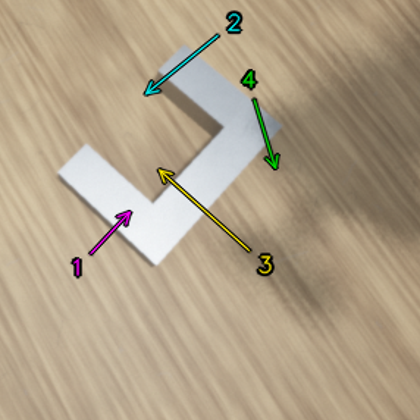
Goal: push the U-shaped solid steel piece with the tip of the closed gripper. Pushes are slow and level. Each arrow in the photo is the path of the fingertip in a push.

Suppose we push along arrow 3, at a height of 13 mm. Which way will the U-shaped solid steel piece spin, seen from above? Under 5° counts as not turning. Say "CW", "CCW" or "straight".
CW
